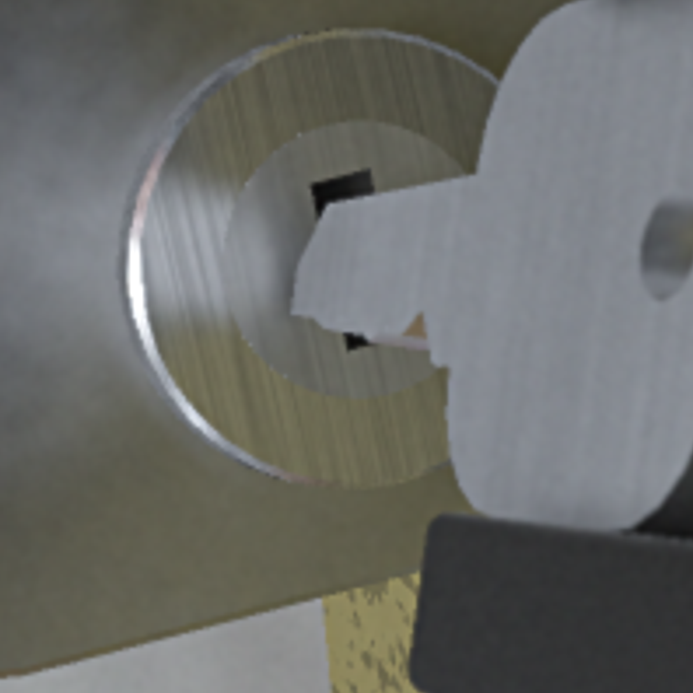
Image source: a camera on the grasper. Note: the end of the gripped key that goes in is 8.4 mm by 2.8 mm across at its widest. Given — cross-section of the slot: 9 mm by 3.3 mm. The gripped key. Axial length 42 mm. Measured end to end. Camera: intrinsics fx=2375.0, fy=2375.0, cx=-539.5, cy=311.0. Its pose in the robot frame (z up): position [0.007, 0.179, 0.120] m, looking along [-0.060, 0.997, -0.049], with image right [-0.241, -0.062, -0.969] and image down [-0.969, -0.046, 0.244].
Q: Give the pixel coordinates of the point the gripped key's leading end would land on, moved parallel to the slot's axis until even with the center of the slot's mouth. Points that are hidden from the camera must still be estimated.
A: (308, 292)
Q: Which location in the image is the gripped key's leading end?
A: (320, 293)
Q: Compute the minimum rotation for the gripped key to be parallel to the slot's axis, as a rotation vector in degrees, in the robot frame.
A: [1, 0, -5]
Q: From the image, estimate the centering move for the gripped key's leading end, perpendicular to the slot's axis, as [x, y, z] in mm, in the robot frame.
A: [1.0, 0.0, -2.9]
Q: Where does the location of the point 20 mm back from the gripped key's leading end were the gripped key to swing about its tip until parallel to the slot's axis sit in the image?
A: (518, 311)
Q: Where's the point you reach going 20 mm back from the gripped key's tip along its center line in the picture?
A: (497, 275)
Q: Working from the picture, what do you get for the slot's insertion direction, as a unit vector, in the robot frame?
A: [0.00, 1.00, 0.00]
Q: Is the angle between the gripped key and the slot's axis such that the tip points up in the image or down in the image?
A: down
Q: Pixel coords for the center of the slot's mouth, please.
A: (358, 259)
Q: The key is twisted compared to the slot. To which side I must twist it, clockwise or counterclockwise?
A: Counterclockwise
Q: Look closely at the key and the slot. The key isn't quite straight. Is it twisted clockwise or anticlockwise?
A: clockwise
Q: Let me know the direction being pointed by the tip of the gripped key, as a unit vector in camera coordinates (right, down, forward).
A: [-0.02, 0.03, 1.00]
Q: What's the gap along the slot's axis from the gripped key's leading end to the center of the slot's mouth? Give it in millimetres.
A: 1.5 mm
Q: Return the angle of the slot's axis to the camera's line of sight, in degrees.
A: 24 deg
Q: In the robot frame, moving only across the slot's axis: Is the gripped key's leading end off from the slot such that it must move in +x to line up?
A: yes
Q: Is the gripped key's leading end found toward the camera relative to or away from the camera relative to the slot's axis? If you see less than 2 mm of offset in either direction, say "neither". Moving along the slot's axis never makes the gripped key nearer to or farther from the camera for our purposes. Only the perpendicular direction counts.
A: toward
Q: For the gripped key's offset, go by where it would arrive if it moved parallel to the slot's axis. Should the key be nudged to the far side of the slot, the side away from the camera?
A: Yes
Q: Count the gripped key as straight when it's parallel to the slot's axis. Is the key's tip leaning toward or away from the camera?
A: It's leaning away from the camera.
